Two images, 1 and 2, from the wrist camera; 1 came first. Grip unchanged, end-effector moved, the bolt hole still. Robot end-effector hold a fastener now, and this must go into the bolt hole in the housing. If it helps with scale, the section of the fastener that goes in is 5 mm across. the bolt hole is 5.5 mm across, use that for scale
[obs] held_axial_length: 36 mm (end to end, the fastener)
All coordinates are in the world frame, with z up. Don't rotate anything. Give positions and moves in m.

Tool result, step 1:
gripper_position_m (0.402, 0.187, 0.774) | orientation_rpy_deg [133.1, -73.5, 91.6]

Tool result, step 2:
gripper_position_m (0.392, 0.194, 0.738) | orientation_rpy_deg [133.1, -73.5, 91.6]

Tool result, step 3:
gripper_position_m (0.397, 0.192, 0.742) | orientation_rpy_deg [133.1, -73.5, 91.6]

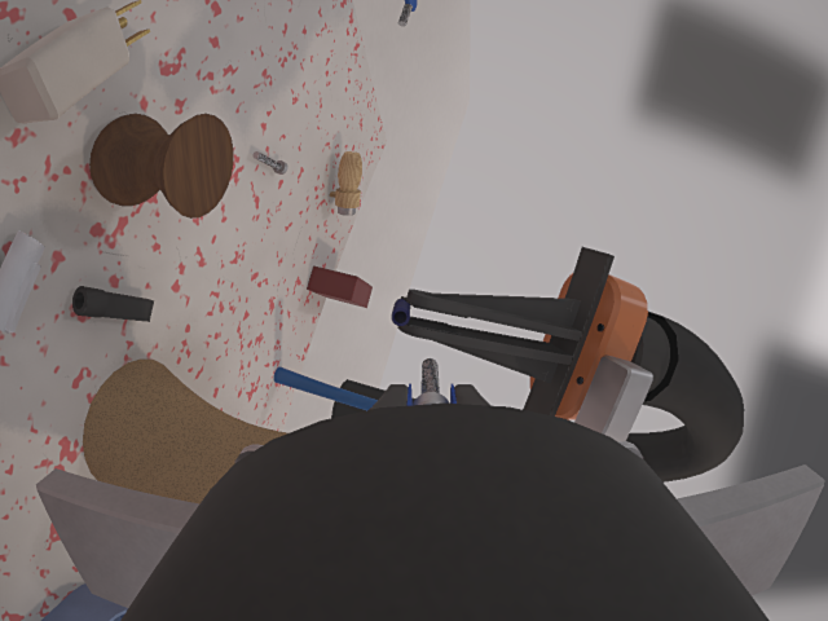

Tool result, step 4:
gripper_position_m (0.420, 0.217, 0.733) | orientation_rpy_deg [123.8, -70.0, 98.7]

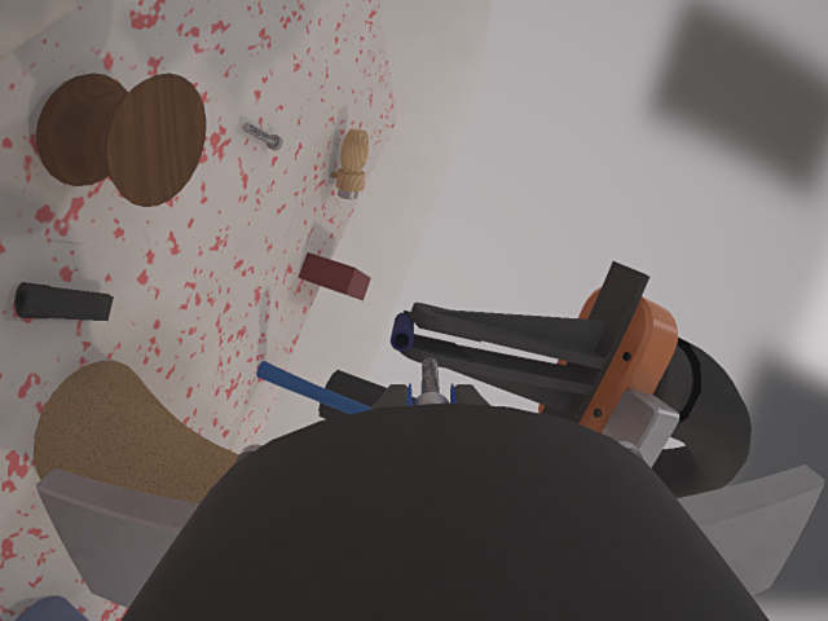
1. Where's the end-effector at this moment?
(0.420, 0.217, 0.733)

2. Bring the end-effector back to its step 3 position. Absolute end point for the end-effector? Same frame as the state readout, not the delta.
(0.397, 0.192, 0.742)

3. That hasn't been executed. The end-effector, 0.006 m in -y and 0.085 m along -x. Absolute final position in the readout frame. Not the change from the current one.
(0.335, 0.211, 0.733)
